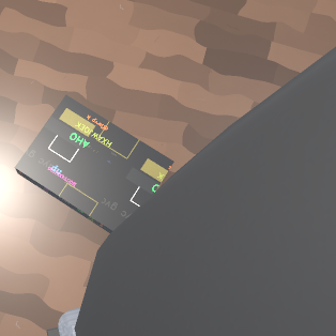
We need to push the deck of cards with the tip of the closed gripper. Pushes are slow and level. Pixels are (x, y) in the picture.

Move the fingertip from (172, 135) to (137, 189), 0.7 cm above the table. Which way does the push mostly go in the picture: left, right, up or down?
down

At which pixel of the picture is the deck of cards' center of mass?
(94, 167)

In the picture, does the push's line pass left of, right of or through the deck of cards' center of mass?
Right of it

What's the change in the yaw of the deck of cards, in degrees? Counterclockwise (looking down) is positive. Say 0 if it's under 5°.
-29
